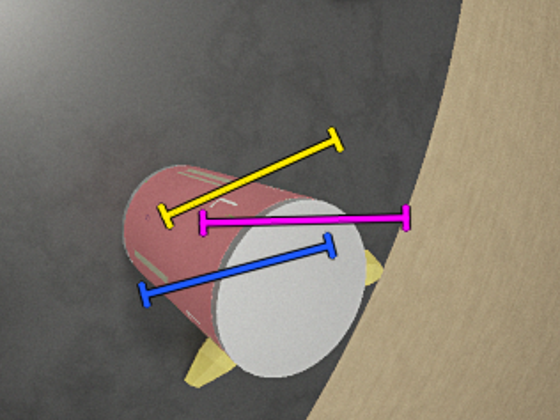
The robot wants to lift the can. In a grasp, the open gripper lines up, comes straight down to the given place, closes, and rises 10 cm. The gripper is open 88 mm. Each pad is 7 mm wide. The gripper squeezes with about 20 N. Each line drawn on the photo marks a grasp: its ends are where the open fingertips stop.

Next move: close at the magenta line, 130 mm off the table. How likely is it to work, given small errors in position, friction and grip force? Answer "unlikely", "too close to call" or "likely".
unlikely
